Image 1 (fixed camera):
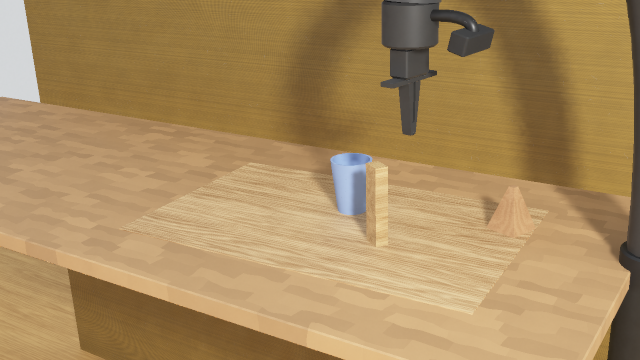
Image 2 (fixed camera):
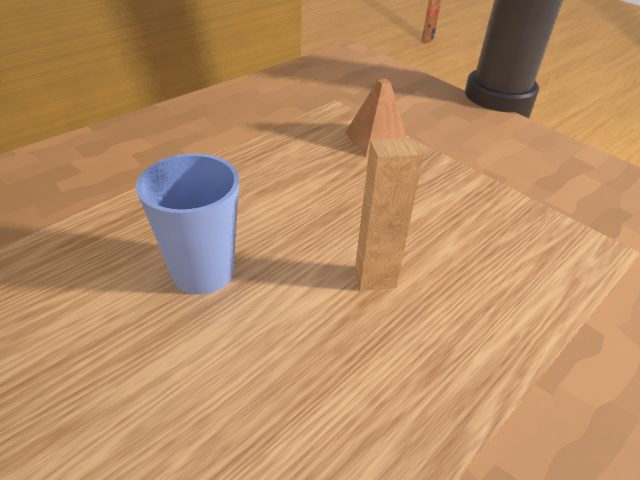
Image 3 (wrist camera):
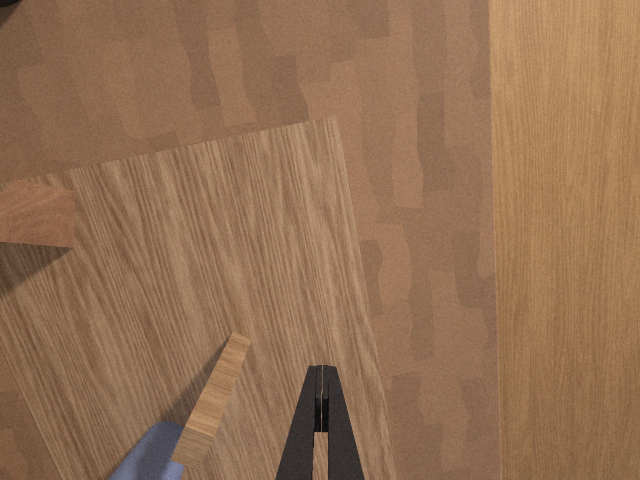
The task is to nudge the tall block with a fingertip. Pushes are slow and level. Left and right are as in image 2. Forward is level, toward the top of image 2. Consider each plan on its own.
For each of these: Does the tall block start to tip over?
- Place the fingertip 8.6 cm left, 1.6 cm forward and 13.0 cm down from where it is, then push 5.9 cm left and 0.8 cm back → Yes.
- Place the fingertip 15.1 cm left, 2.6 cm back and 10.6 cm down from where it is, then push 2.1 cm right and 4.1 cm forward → Yes.
